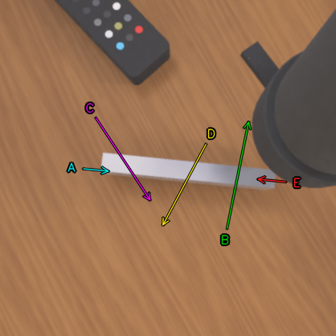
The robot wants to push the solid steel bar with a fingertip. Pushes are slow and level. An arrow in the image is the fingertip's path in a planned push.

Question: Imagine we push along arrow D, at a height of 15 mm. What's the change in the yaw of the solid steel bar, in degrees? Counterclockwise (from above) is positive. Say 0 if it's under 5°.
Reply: -49
